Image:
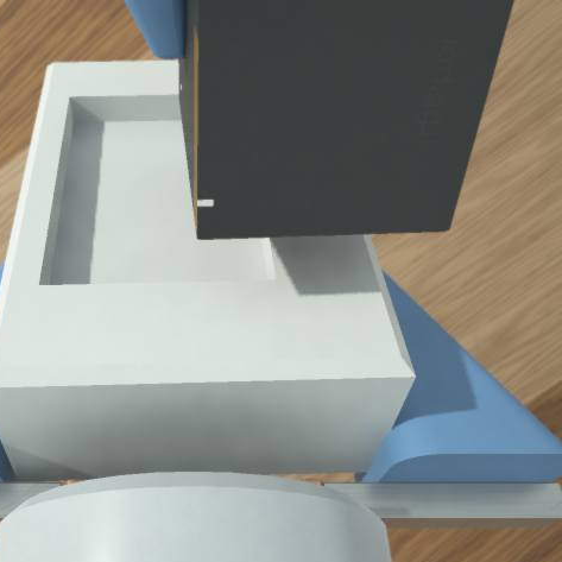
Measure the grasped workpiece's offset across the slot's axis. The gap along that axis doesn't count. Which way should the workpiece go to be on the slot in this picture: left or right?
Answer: left
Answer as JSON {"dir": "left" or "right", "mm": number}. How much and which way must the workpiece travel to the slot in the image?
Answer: {"dir": "left", "mm": 23.4}
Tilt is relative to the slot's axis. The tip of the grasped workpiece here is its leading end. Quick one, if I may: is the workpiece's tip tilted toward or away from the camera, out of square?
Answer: Toward
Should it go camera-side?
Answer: No.
